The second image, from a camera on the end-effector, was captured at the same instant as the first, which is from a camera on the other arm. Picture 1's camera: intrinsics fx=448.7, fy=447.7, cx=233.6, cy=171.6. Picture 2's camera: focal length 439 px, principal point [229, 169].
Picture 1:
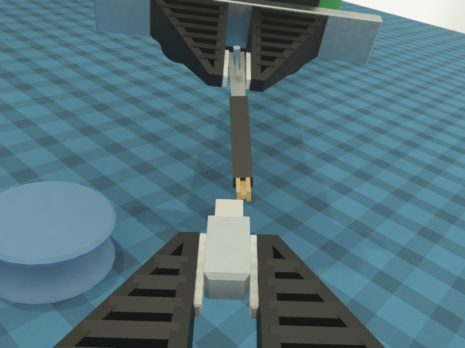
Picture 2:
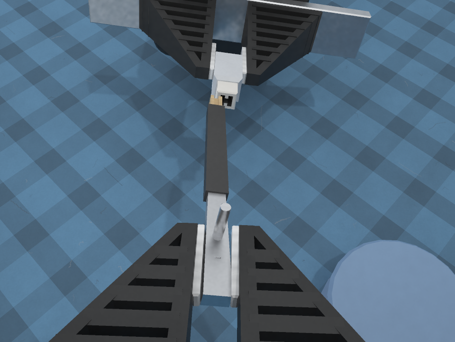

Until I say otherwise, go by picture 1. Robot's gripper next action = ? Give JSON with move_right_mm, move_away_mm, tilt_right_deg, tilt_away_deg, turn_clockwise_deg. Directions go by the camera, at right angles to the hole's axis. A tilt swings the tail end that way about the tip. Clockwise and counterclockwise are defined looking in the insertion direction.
{"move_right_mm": -3.6, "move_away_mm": 1.4, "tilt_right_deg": 2, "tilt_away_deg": 0, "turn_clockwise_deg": -3}
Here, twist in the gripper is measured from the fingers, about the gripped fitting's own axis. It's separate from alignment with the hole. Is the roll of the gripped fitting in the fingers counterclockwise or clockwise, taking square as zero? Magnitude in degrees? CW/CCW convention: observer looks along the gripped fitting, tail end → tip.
clockwise, 8.8°
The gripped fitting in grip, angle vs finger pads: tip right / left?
right
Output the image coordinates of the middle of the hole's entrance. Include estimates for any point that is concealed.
[229, 207]
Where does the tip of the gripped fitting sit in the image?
[243, 196]
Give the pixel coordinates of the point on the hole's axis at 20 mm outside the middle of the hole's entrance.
[230, 155]
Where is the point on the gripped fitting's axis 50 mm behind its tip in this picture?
[238, 89]
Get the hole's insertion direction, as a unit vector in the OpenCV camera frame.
[-0.02, 0.68, -0.73]
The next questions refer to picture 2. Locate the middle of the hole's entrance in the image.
[226, 100]
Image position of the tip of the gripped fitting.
[215, 100]
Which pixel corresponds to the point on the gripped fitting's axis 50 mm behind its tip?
[215, 219]
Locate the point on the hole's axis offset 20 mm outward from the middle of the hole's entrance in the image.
[224, 139]
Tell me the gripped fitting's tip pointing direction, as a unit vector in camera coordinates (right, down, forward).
[-0.02, -0.69, 0.73]
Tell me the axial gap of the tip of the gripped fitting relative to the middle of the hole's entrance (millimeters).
2.5 mm
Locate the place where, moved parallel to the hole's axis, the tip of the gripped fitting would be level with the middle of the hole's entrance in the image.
[215, 95]
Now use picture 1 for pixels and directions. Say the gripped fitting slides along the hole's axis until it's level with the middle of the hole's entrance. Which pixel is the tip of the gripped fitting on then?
[243, 204]
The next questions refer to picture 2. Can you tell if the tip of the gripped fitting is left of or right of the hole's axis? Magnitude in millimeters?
left, 3.5 mm
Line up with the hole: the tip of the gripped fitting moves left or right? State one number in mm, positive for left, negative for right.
-3.5
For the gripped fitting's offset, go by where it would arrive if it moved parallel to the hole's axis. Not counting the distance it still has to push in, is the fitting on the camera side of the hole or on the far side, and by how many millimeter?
On the camera side, 1.7 mm.
